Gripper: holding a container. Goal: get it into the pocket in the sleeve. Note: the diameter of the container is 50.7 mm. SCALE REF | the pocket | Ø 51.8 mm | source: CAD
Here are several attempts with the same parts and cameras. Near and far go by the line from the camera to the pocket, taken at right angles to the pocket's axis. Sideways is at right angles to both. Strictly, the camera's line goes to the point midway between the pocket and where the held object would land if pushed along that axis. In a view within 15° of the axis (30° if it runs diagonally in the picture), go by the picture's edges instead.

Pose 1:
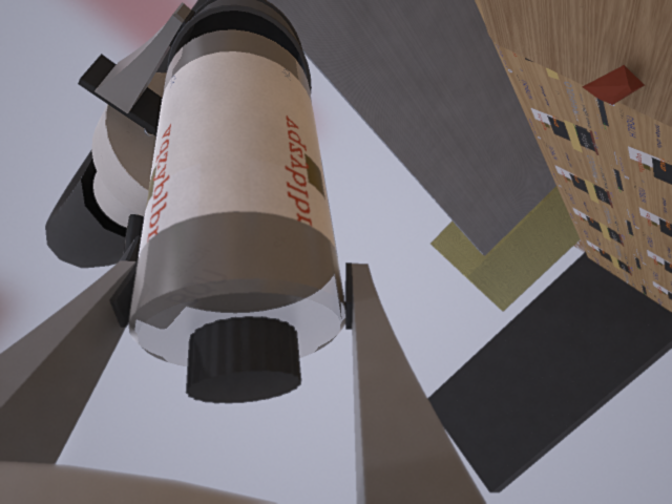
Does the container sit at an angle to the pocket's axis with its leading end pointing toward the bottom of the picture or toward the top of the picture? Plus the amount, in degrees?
Up, 21.2°

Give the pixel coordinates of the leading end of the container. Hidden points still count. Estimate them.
(240, 97)

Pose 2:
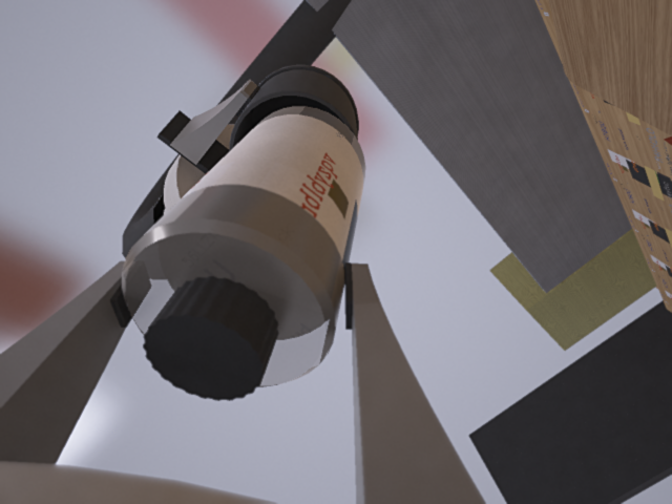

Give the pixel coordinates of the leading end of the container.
(305, 167)

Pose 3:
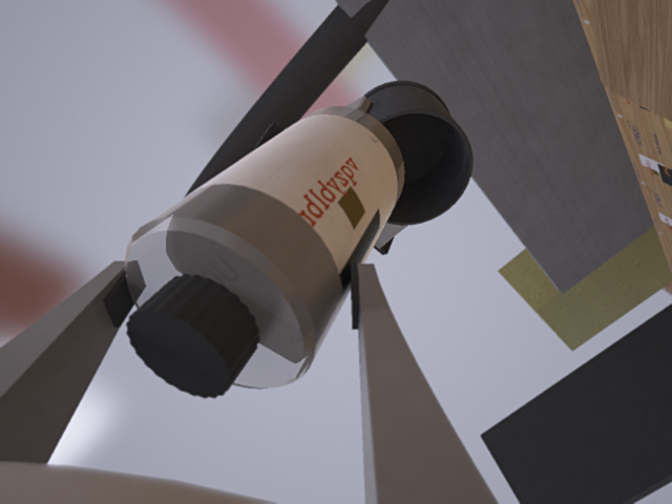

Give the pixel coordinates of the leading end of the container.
(344, 168)

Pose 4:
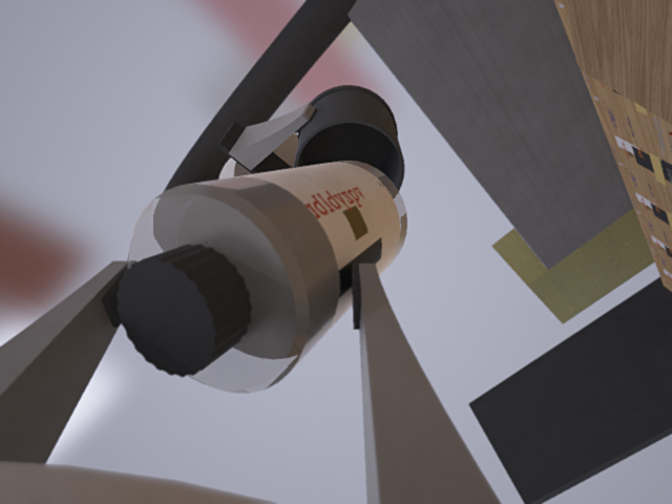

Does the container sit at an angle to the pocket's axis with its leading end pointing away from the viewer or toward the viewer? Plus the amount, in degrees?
Away, 22.8°

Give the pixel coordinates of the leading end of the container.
(350, 220)

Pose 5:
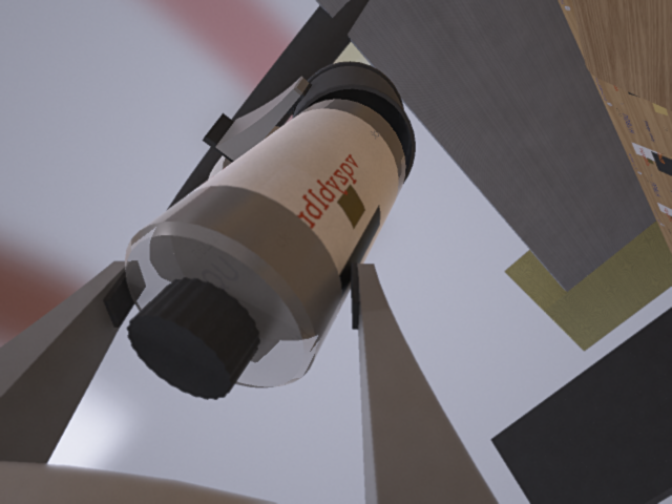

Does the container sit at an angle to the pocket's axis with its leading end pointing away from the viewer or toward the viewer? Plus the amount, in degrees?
Toward, 2.4°

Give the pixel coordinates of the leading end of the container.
(344, 162)

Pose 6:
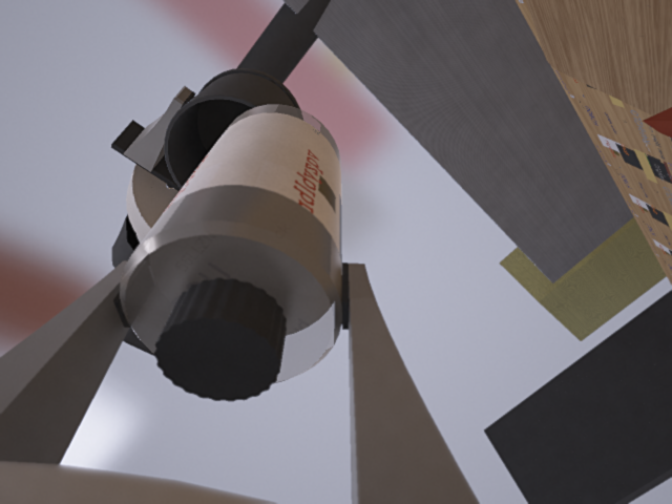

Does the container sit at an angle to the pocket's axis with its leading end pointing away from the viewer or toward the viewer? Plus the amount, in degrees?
0.0°

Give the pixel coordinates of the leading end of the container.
(281, 165)

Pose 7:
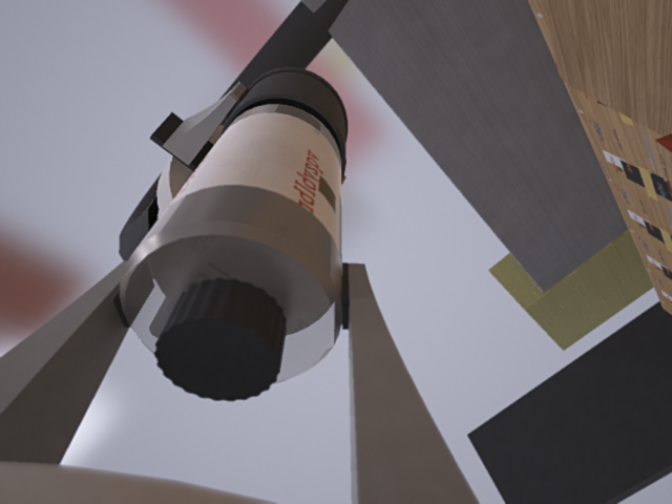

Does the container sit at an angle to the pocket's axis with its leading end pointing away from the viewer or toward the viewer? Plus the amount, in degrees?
0.0°

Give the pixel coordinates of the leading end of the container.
(281, 165)

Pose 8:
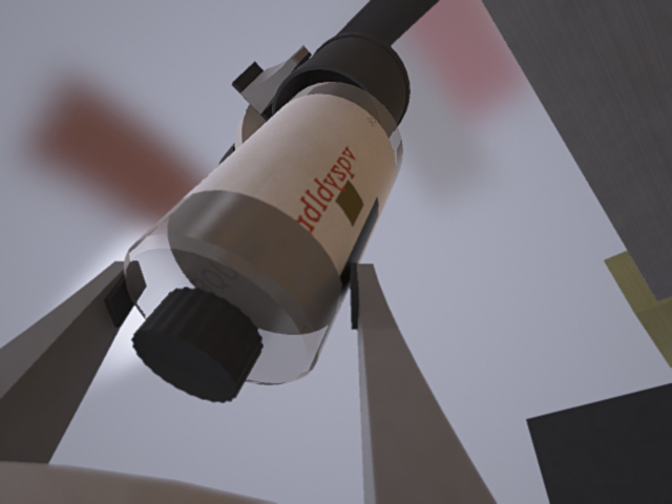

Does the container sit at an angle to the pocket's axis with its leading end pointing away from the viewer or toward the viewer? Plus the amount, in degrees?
0.0°

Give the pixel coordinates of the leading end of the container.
(340, 146)
